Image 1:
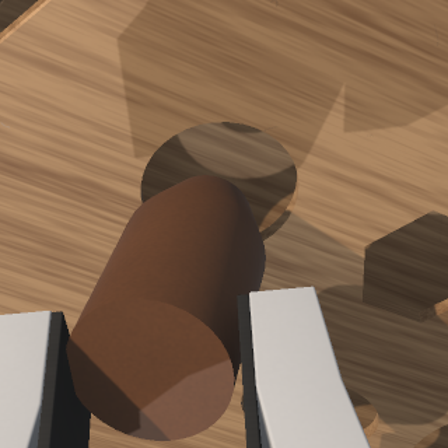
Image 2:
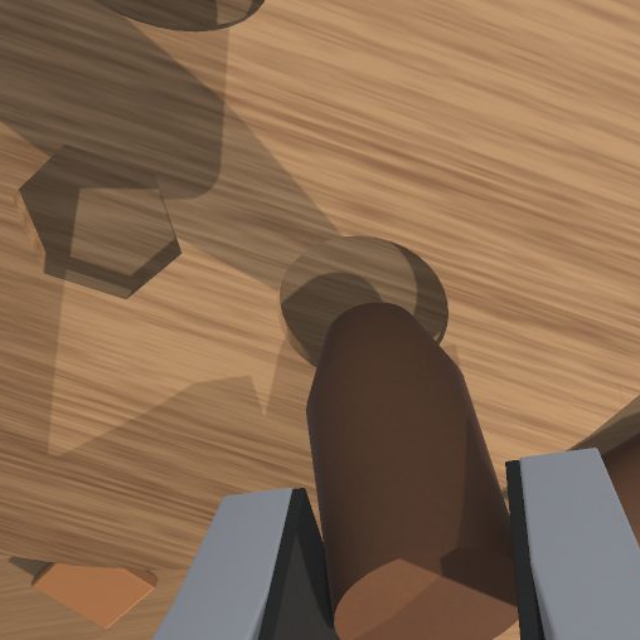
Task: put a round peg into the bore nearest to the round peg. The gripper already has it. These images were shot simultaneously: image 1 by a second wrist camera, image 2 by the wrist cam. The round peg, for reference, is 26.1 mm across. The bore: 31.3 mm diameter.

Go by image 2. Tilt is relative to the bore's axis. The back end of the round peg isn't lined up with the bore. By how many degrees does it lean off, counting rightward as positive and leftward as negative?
+14°
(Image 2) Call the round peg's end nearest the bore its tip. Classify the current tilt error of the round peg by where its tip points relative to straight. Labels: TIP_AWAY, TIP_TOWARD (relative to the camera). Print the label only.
TIP_TOWARD
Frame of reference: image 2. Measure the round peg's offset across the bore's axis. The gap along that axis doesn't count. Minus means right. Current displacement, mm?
-2.6 mm
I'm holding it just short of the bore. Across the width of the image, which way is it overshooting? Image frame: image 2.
To the right.
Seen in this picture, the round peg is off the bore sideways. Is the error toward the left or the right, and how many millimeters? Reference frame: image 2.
Toward the right, 2.6 mm
